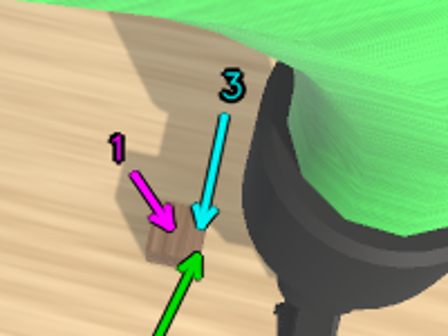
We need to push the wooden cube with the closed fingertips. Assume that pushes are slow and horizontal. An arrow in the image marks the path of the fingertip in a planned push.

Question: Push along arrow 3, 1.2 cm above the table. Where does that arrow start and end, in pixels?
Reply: From (224, 116) to (201, 225)

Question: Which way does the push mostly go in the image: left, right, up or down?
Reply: down

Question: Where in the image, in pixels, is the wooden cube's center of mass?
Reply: (177, 236)

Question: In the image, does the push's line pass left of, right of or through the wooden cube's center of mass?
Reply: Right of it

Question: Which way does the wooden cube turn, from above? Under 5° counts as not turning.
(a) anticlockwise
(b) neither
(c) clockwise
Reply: c
